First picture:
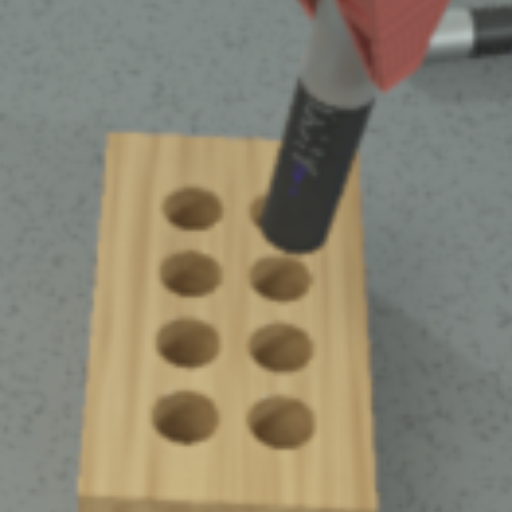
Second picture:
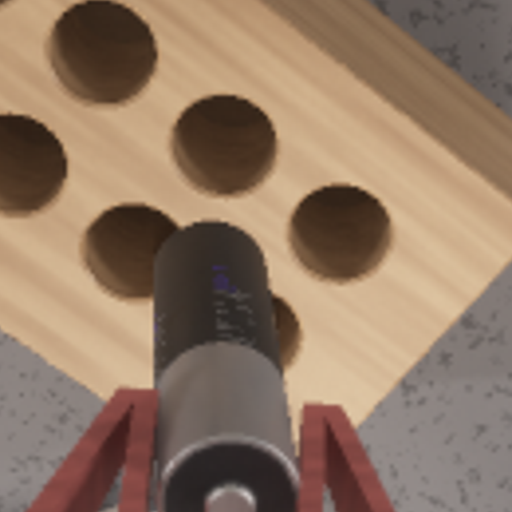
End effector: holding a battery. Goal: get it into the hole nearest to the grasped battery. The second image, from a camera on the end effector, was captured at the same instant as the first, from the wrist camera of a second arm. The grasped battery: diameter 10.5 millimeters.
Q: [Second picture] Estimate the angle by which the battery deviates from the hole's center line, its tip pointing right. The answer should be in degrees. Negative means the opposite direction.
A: -5
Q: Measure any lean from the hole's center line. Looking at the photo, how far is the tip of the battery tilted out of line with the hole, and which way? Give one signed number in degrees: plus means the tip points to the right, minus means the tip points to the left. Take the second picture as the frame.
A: -5°
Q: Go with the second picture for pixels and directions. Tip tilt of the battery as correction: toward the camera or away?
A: As correction, the tip should be tilted 3° toward the camera.
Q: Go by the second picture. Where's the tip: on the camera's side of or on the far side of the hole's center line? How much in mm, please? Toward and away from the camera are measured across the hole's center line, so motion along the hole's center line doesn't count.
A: 1.9 mm to the far side
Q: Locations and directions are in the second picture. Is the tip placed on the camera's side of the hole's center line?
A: no
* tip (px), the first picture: (293, 229)
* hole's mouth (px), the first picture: (281, 346)
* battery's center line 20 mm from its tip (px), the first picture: (326, 123)
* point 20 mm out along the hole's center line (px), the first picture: (297, 259)
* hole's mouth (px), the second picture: (224, 146)
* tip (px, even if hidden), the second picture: (210, 272)
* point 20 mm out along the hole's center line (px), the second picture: (214, 222)
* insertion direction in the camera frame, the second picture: [-0.05, -0.47, 0.88]
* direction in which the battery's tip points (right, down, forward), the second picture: [-0.14, -0.43, 0.89]
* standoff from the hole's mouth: 27.1 mm
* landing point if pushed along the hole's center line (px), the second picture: (224, 164)
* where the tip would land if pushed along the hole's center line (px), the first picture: (272, 350)
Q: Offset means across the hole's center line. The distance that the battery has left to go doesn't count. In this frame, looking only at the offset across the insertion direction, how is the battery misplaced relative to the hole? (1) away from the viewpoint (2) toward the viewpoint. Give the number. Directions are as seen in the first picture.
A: 2
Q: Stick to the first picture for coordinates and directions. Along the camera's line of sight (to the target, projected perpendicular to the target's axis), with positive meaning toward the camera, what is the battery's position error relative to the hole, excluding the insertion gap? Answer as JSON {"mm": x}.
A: {"mm": 1.4}
